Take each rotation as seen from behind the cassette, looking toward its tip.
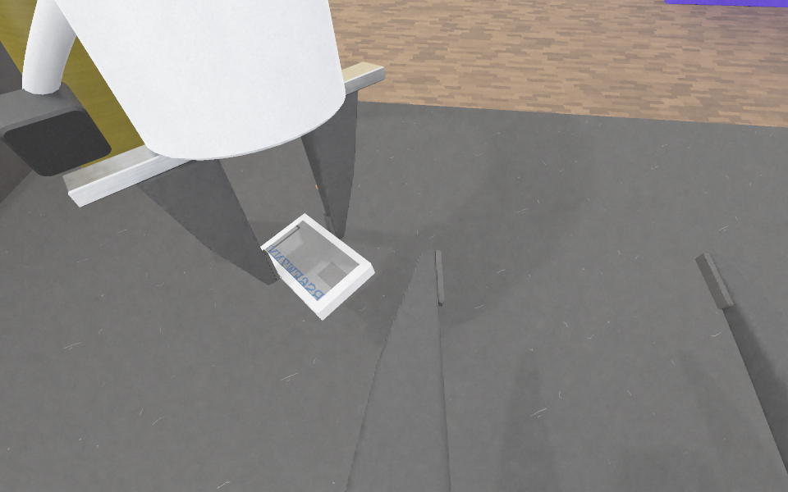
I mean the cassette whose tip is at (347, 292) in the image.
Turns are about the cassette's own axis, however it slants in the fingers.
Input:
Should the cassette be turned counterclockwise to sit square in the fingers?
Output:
yes
